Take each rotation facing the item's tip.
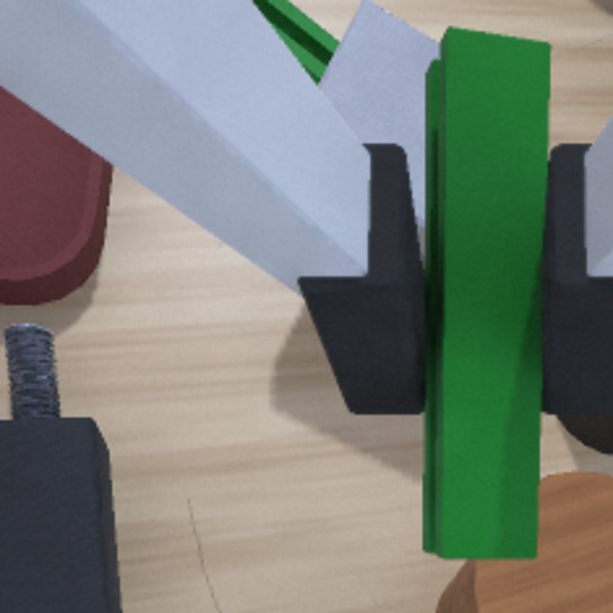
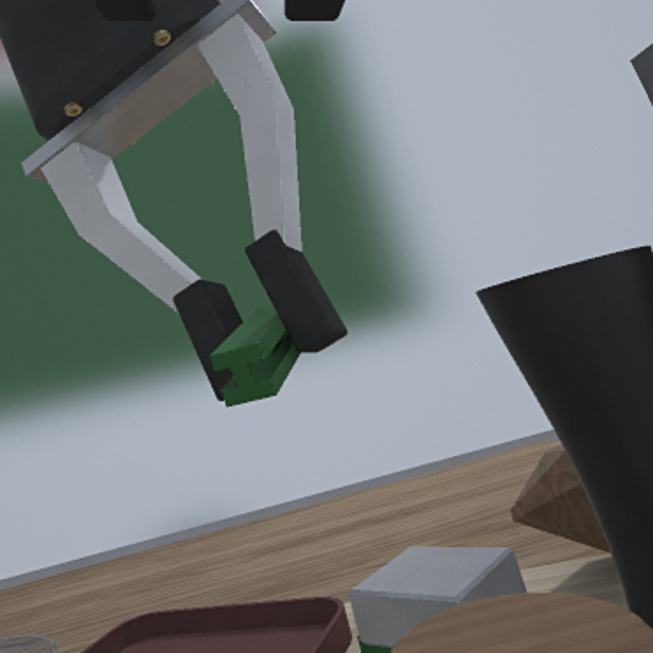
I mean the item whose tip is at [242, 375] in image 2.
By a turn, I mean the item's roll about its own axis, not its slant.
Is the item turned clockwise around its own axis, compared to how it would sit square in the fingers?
yes

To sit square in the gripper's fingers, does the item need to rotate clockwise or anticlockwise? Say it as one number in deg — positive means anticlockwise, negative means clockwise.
15.8
